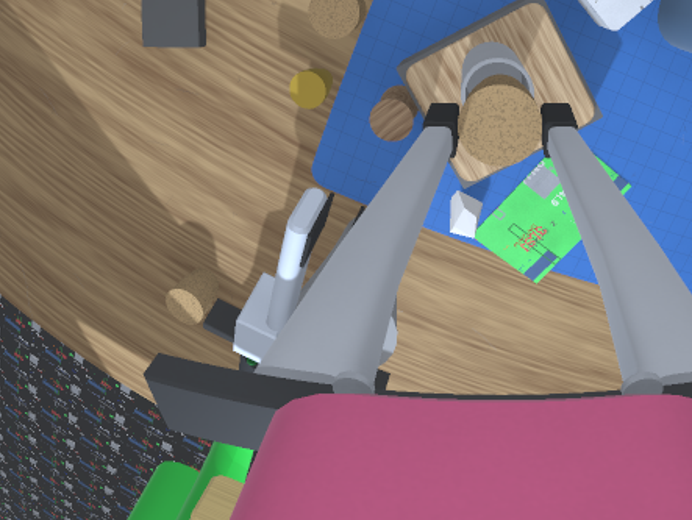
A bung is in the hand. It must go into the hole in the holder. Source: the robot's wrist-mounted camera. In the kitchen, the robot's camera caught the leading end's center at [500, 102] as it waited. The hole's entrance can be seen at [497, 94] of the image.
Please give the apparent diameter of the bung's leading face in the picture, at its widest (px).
58 px
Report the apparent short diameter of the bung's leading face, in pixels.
56 px
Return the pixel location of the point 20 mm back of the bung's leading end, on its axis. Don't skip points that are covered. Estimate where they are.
[500, 115]
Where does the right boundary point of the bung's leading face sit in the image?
[529, 102]
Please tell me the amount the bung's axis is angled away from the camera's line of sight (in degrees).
13°
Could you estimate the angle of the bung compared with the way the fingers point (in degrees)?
5°
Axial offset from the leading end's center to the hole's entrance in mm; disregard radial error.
Can't tell exactly from nearly end-on: about 0 to 22 mm. A look from the side would settle it.
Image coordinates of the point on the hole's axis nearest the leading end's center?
[499, 102]
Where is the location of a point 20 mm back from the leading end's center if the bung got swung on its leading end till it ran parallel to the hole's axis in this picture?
[503, 115]
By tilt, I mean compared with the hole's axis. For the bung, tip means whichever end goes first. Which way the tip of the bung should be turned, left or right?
It should be turned to the left.
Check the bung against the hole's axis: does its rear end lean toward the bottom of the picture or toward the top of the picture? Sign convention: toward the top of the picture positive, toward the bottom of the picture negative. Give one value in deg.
0
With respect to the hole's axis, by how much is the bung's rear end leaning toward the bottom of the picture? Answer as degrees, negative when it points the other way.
0
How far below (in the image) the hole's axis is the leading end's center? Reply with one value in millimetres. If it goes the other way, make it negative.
0
